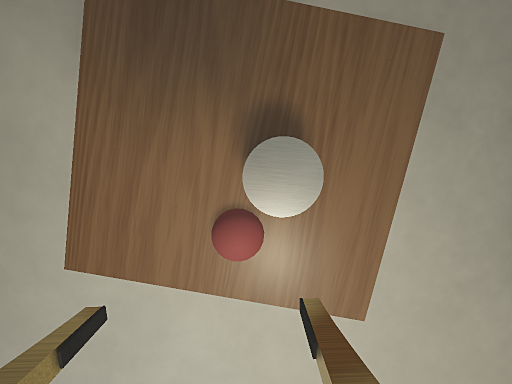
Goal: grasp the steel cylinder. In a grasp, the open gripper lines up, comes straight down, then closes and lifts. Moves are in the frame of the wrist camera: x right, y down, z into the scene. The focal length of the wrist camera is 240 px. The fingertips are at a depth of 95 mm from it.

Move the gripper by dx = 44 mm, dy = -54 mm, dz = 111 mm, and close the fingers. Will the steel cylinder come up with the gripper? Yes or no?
Yes

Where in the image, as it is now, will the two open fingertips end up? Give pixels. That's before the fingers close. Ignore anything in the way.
[238, 185] and [327, 181]
